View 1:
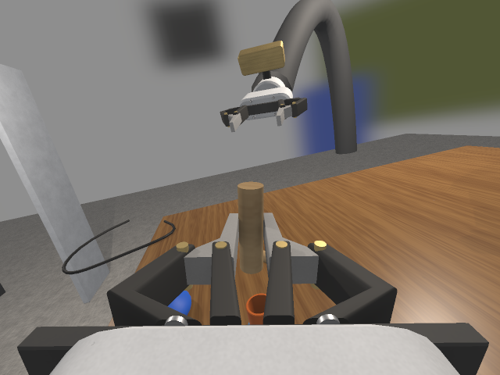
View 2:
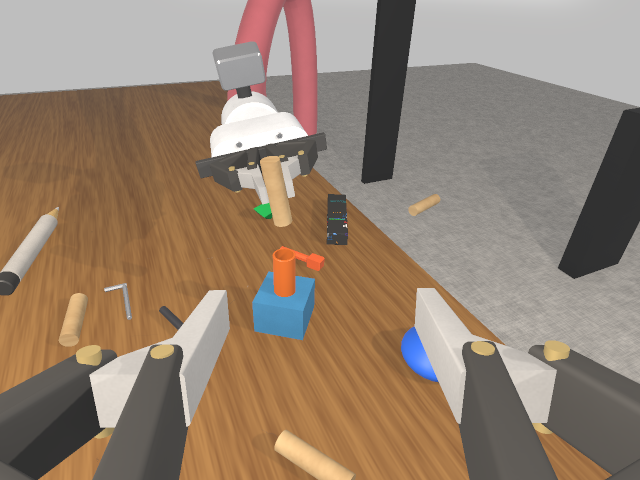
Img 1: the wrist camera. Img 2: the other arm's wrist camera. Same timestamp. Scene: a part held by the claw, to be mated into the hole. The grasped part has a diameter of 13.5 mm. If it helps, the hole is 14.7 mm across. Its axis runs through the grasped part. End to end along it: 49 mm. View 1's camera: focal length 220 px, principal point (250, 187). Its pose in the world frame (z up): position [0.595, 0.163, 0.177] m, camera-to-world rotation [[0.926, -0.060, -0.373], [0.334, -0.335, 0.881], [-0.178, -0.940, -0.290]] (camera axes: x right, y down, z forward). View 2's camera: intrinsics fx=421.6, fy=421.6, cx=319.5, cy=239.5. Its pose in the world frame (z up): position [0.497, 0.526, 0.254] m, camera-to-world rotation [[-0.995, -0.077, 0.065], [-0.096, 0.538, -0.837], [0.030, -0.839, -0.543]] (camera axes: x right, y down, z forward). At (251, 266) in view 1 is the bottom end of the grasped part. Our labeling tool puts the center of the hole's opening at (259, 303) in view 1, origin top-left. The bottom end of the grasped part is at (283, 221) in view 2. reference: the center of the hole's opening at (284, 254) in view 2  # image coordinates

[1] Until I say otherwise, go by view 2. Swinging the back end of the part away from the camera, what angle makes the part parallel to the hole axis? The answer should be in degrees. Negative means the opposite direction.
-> 1

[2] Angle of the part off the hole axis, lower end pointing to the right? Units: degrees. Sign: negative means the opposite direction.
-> 10

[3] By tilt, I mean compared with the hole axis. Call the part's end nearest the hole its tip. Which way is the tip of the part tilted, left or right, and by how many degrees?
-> Right, 10 degrees
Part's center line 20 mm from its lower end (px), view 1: (251, 235)
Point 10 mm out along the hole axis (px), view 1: (256, 290)
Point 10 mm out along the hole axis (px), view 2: (283, 243)
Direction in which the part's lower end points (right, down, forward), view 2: [0.13, 0.81, 0.57]
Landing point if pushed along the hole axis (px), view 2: (283, 253)
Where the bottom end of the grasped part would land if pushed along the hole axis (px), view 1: (259, 304)
